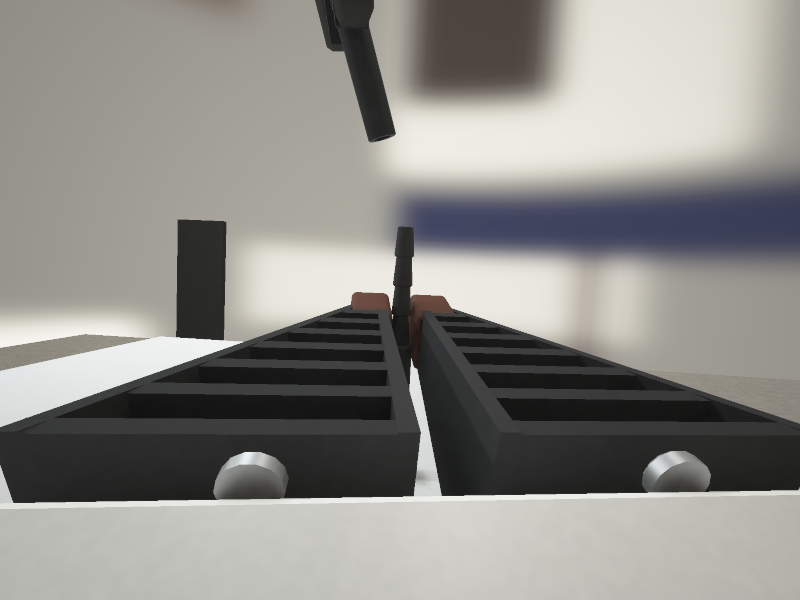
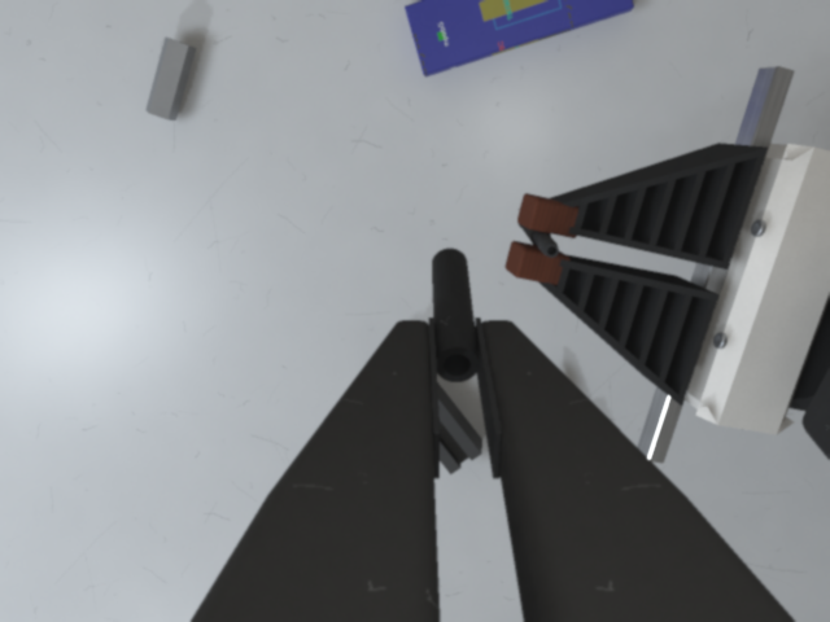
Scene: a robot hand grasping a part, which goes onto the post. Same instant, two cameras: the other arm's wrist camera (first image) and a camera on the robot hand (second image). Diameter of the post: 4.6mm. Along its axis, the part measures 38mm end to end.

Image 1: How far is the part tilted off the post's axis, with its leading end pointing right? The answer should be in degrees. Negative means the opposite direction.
18
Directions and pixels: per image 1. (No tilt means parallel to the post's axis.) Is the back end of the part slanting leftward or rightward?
It slants leftward.
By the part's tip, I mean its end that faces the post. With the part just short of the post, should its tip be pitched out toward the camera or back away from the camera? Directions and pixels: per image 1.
Out toward the camera
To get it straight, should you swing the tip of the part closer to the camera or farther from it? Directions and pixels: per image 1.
closer
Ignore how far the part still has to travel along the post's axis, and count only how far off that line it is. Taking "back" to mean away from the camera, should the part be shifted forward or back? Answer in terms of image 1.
forward
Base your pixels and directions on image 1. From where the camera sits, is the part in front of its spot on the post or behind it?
behind
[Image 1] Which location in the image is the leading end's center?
(382, 138)
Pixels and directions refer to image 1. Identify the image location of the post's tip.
(405, 227)
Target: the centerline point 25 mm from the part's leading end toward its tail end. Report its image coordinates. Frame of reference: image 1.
(356, 40)
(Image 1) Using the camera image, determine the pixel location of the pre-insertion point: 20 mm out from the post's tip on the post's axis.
(410, 135)
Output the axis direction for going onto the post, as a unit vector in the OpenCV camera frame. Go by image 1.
[-0.05, 0.99, 0.12]
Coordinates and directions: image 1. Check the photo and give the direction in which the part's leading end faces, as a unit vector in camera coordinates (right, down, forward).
[0.26, 0.93, 0.27]
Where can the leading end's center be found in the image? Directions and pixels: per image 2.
(449, 263)
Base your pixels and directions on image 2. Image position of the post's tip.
(551, 250)
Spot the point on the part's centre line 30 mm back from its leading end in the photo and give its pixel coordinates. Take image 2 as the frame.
(455, 340)
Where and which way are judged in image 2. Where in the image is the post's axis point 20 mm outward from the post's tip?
(562, 263)
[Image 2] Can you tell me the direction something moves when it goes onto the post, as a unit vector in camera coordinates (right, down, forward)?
[0.06, -0.22, 0.97]
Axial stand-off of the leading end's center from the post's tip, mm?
26.4 mm
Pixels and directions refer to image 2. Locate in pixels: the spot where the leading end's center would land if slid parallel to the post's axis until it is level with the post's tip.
(451, 247)
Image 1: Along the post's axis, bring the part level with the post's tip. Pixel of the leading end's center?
(378, 232)
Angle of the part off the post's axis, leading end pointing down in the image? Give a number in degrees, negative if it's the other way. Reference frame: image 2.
-20
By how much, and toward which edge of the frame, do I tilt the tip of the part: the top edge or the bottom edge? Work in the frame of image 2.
20° toward the bottom edge
